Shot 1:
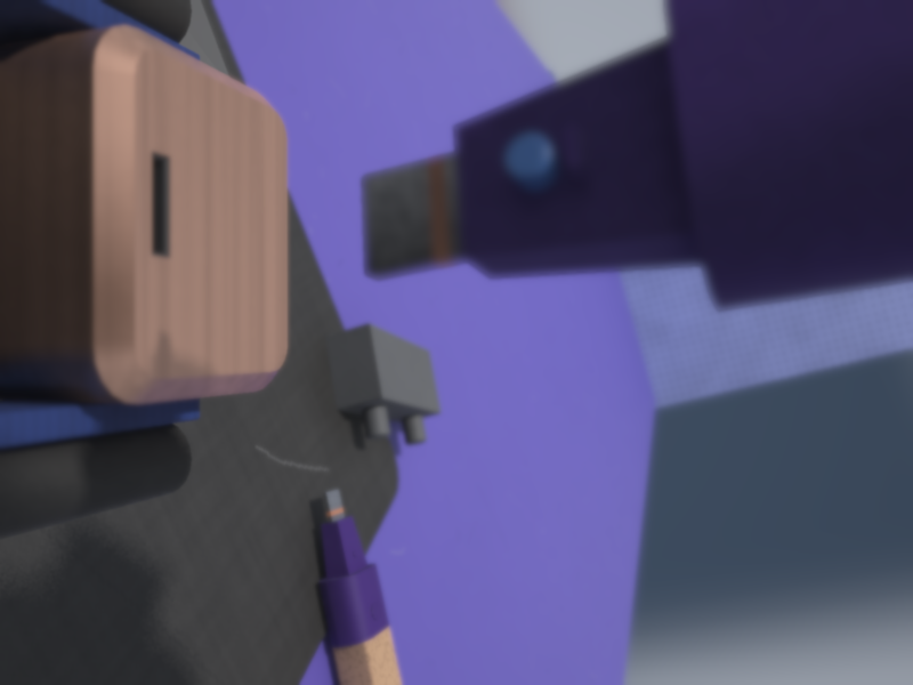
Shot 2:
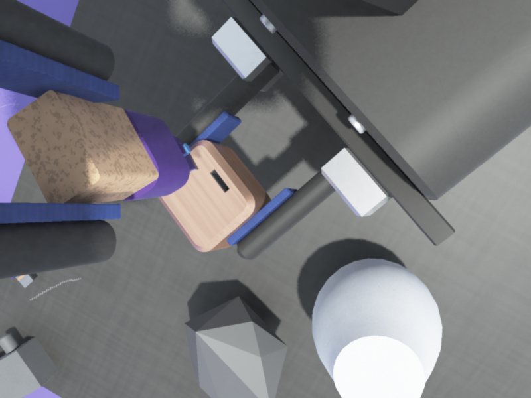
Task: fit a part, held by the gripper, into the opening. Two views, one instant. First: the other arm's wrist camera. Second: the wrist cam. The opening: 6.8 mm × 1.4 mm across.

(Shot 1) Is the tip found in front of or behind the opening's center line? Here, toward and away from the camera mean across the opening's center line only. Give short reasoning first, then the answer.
Shot 1: tip at (366, 228), opening at (161, 205)
Shot 2: tip at (191, 158), opening at (219, 180)
Let g be the gap along the axis, d the offset away from shot 1's camera, and s the offset downward in shot 1
s ≈ 2.3 mm
In shot 1 it looks 11.5 mm out along the axis: 0.78 g + 0.63 d - 0.01 s = 11.5
In shot 2 it looks -4.5 mm across the axis (down is positive): 0.84 d - 0.54 s = -4.5
Solving: g = 17.9 mm, d = -3.9 mm
=> In front
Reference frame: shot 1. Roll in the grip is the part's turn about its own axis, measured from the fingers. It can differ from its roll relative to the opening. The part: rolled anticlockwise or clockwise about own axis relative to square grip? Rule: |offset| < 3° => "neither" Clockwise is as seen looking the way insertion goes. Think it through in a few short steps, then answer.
Across its tip, its midline runs from (365, 178) to (368, 279)
Square in the fingers, that would run from (377, 193) to (355, 266)
So it's rolled about 28° anticlockwise
=> Anticlockwise
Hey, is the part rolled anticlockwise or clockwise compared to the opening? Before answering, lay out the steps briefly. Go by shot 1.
Across its tip, its midline runs from (365, 178) to (368, 279)
Matched to the opening, that would run from (359, 175) to (373, 281)
So it's rolled about 11° clockwise
=> Clockwise
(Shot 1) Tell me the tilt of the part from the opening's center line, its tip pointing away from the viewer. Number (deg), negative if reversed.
2
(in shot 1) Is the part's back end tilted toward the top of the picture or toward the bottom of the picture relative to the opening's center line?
Up
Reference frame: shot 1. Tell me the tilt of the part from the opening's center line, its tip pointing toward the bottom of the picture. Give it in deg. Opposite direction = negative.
9
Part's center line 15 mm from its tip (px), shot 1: (611, 172)
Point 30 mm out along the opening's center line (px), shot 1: (576, 177)
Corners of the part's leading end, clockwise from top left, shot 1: (360, 175), (369, 181), (373, 281), (364, 277)
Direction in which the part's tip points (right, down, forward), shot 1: [-0.91, 0.15, 0.38]
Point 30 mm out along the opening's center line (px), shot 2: (161, 173)
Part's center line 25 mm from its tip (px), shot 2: (144, 155)
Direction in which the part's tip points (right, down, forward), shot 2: [0.20, -0.06, 0.98]
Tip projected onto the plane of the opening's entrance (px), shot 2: (222, 165)
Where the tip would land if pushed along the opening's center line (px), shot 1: (127, 240)
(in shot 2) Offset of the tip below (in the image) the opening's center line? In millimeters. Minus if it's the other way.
-4.5
